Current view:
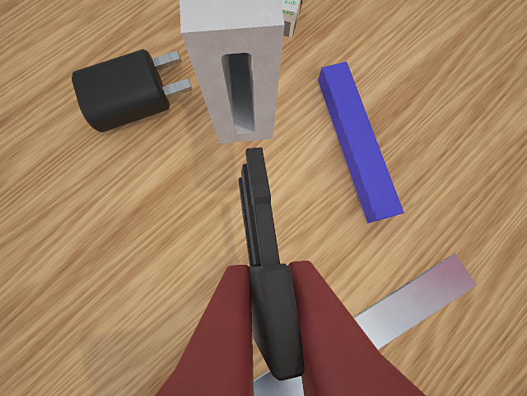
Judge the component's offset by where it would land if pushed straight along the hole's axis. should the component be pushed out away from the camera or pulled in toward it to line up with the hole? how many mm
pulled in toward the camera, 21 mm
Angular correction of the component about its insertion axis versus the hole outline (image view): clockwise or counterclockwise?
counterclockwise
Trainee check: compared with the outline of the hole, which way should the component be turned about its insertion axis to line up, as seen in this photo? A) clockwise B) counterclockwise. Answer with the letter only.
B
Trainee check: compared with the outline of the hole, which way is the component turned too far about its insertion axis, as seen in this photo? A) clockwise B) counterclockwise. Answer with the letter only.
A
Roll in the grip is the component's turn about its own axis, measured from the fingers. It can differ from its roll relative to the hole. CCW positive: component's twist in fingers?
-9°
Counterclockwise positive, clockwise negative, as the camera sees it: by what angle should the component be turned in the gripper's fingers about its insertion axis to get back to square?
9°
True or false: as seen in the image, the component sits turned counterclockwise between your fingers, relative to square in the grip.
False
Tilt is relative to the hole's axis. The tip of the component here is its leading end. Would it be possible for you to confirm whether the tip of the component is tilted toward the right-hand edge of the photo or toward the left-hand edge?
It is tilted toward the left-hand edge.
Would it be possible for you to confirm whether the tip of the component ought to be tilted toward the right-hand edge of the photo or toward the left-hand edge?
It ought to be tilted toward the right-hand edge.
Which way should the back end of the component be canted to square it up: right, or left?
It should be canted left.
